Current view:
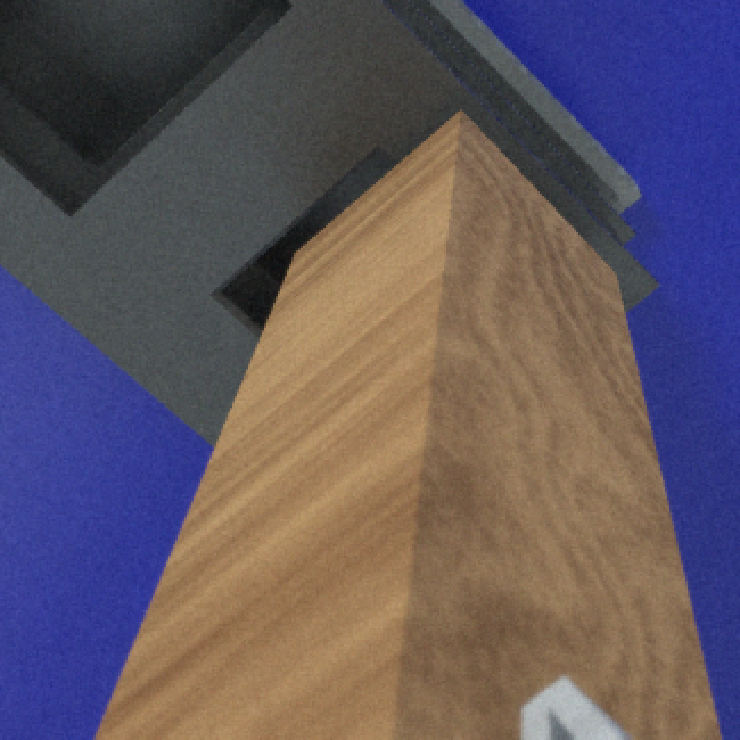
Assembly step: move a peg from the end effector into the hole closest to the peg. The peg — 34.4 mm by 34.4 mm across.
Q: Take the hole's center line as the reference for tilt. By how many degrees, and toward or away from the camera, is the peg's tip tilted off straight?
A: 4 degrees, away from the camera.

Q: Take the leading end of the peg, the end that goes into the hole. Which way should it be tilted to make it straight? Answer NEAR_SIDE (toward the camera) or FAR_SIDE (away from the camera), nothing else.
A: NEAR_SIDE

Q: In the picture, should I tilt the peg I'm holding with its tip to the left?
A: Yes

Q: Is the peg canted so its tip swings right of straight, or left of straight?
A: Right

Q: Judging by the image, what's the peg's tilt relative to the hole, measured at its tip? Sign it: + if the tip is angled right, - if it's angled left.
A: 5°

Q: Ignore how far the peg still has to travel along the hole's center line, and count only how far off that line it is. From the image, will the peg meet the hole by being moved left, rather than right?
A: Yes

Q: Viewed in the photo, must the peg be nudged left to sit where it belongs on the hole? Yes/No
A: Yes

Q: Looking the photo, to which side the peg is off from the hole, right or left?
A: Right

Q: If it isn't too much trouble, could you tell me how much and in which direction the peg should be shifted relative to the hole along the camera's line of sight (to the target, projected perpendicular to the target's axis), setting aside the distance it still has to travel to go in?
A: 7.7 mm away from the camera

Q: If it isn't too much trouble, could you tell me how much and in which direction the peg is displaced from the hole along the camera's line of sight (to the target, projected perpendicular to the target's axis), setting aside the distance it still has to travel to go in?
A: 7.7 mm toward the camera

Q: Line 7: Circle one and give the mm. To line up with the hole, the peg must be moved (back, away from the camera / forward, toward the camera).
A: Back, away from the camera, 7.7 mm
